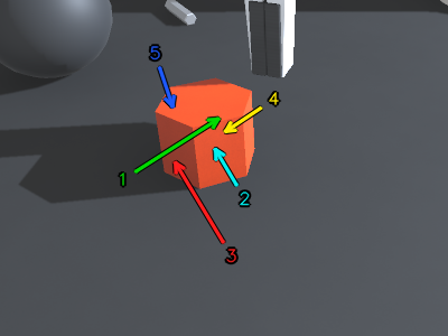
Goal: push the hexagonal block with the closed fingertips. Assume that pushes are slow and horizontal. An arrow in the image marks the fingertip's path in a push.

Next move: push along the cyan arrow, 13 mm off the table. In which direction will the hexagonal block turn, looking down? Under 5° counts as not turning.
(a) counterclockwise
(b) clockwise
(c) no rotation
c
